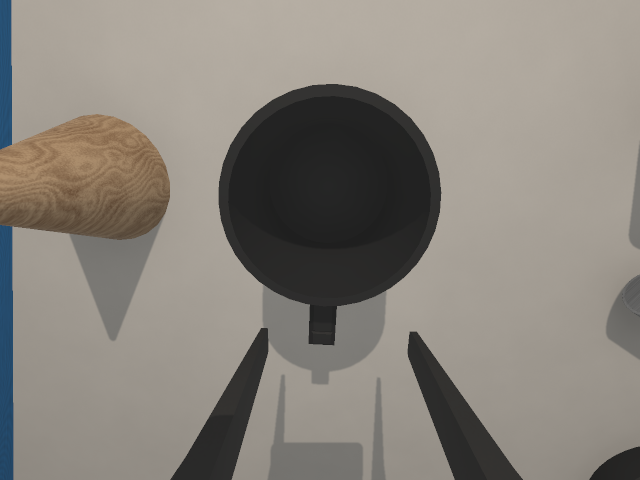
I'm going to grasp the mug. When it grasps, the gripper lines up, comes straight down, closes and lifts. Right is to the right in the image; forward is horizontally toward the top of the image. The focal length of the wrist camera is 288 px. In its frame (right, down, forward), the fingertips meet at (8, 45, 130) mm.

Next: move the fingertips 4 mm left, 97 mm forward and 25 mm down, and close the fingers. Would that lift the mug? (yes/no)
no

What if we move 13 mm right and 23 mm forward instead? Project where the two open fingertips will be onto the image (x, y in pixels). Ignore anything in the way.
(294, 293) and (442, 296)

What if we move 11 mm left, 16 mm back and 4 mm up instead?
(243, 373) and (382, 376)

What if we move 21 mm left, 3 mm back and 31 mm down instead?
(242, 309) and (354, 311)

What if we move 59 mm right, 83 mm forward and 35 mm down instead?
(394, 147) and (526, 148)
